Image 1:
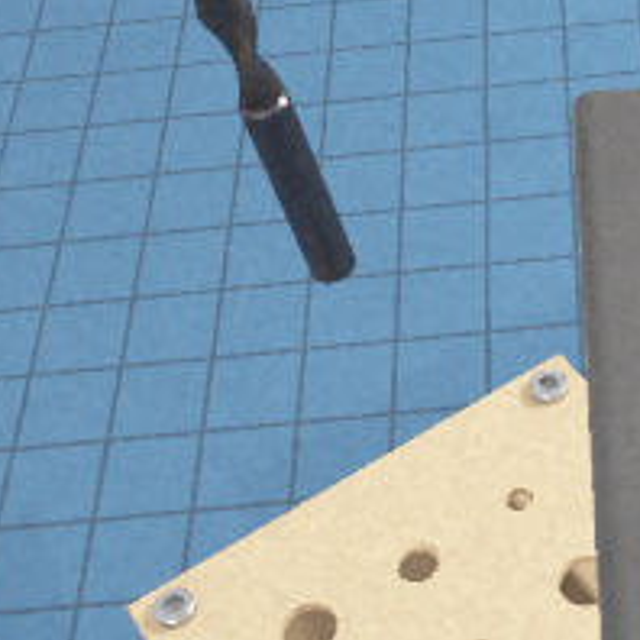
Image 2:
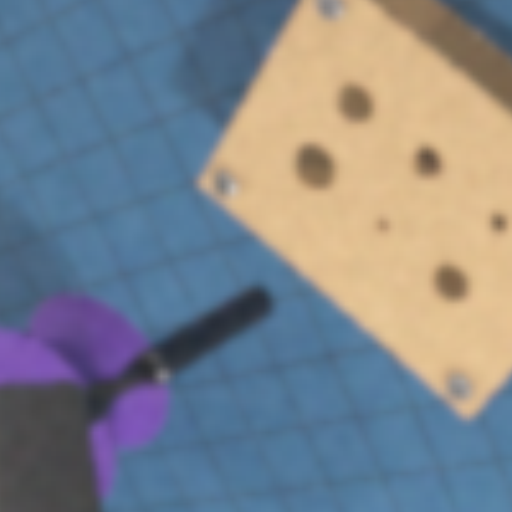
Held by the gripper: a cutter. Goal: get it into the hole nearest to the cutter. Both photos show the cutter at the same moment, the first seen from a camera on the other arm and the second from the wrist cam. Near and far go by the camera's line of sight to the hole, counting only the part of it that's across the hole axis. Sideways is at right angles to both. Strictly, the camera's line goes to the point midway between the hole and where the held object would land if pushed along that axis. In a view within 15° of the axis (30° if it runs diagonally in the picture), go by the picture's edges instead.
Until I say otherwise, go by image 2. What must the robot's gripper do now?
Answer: Swing the cutter's rear end 5 degrees toward the bottom of the picture, pivoting on its leading end. Then guide it straight in.

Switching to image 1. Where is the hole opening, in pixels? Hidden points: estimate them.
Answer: [416, 562]

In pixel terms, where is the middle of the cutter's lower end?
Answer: [334, 268]

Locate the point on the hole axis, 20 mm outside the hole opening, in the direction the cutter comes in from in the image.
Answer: [393, 478]

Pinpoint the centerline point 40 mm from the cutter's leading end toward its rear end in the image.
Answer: [228, 19]

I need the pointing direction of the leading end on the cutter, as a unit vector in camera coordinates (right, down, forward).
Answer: [0.18, 0.68, 0.71]

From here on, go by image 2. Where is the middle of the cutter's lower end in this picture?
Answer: [261, 299]

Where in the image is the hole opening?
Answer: [425, 162]

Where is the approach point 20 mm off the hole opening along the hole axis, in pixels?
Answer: [380, 200]

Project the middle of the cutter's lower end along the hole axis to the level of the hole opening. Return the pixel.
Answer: [426, 162]

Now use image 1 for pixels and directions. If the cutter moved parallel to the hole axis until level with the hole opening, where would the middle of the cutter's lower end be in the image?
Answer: [416, 562]
